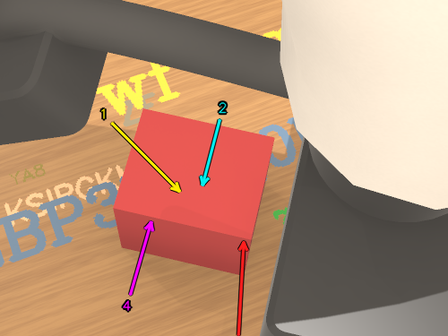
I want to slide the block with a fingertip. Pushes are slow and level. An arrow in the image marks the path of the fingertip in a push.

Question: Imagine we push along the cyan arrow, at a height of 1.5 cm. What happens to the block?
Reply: It slides along with almost no turn.
